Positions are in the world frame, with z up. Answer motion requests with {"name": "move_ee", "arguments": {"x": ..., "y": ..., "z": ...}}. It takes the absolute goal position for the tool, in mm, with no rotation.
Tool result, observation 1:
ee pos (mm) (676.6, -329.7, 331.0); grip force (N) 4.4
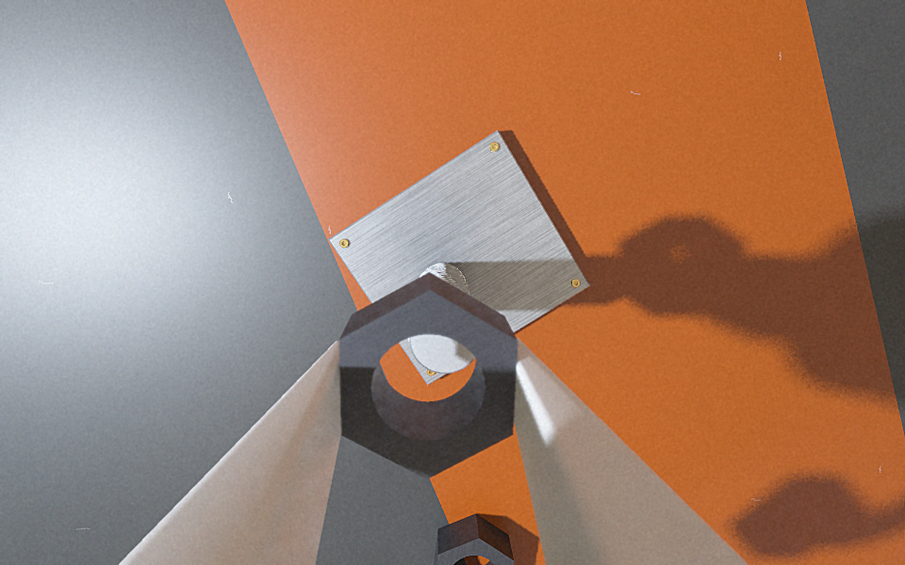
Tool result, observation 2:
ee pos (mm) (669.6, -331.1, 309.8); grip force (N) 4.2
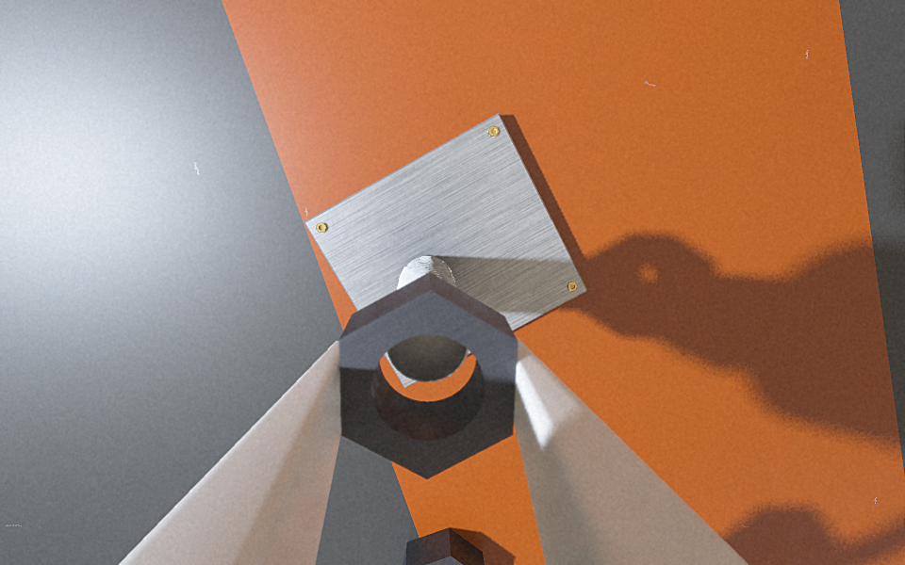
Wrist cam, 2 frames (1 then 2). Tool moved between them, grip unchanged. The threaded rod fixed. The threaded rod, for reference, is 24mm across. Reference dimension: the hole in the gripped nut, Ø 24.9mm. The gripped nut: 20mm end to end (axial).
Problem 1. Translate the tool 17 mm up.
{"name": "move_ee", "arguments": {"x": 669.6, "y": -331.1, "z": 326.8}}

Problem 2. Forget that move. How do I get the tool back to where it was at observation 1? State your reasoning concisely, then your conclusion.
Now at (669.6, -331.1, 309.8)
Move by (7.0, 1.4, 21.2)
x: 669.6 + 7.0 = 676.6
y: -331.1 + 1.4 = -329.7
z: 309.8 + 21.2 = 331.0
=> {"name": "move_ee", "arguments": {"x": 676.6, "y": -329.7, "z": 331.0}}
